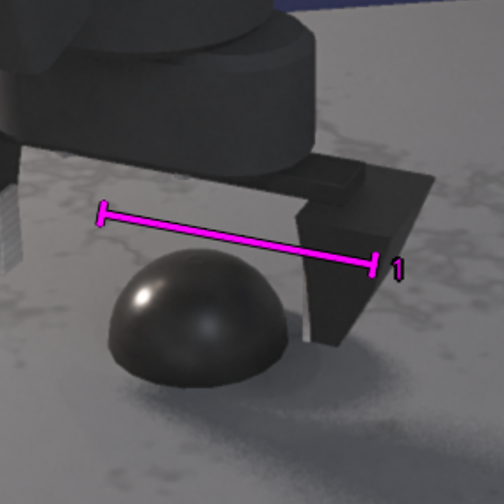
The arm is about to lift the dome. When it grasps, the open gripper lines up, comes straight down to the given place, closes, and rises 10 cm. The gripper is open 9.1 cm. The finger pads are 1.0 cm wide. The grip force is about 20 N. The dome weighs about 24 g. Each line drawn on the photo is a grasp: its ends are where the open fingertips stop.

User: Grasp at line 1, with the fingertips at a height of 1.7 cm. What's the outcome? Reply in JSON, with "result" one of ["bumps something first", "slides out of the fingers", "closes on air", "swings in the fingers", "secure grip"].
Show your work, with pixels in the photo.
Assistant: Open fingertips: (102, 213) and (373, 265)
Way in: clear.
Between the pads: nothing. They close 0.6 cm to the side of it.
Answer: {"result": "closes on air"}
